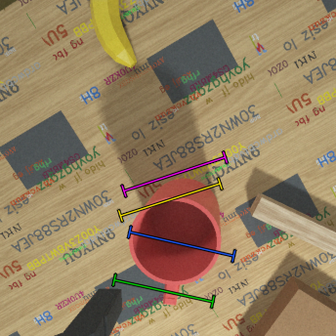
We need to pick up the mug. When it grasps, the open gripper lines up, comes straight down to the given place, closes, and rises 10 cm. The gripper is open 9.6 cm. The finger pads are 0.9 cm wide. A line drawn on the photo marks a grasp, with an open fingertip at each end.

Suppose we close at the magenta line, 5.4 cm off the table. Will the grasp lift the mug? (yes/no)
no
